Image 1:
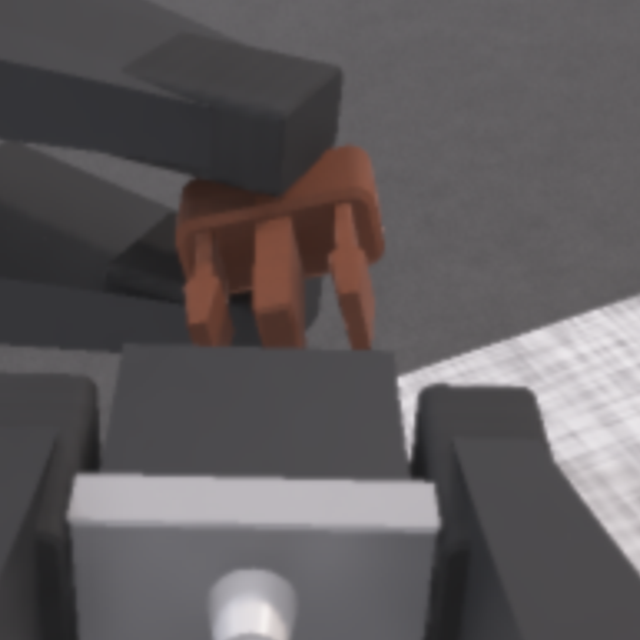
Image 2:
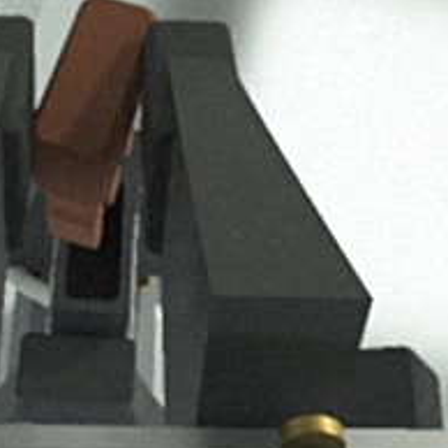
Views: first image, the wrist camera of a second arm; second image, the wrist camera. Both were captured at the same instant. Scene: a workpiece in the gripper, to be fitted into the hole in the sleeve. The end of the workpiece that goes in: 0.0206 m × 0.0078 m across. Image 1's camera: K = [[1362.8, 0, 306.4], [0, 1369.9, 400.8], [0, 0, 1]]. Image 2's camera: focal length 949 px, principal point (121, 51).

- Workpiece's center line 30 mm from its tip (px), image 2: (94, 92)
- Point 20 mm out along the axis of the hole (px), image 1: (260, 303)
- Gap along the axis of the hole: 14 mm
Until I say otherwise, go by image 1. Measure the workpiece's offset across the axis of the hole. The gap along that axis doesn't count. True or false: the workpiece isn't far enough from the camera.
False
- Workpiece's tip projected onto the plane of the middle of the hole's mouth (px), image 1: (280, 414)
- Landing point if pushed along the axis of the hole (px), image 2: (89, 223)
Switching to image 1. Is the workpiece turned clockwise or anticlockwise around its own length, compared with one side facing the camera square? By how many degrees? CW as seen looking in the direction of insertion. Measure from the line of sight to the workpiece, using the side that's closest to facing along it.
Clockwise, 13°
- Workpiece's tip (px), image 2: (91, 188)
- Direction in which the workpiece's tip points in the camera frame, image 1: [0.02, 0.55, -0.83]
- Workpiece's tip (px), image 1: (280, 339)
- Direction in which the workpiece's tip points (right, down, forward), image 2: [-0.04, 0.54, 0.84]
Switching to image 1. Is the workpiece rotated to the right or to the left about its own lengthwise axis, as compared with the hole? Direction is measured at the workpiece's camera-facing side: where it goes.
Left
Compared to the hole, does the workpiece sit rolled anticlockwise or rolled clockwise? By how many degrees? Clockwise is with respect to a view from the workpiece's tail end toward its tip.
Clockwise, 15°
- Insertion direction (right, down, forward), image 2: [-0.04, 0.54, 0.84]
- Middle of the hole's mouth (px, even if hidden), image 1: (257, 404)
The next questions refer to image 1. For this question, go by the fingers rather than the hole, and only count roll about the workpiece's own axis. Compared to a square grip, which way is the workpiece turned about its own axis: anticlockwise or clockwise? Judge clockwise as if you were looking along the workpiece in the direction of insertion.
Clockwise
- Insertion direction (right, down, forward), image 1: [0.02, 0.55, -0.83]
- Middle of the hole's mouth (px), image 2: (95, 236)
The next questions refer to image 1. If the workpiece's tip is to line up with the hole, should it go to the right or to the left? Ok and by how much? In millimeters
Left, 2 mm
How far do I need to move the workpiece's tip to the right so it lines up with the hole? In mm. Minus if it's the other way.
-2
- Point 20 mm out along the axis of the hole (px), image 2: (98, 187)
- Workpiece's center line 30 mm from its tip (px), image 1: (280, 215)
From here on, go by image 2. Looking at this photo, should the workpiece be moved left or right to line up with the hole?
It should be moved right.
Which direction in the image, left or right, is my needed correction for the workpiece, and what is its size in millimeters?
Right, 1 mm
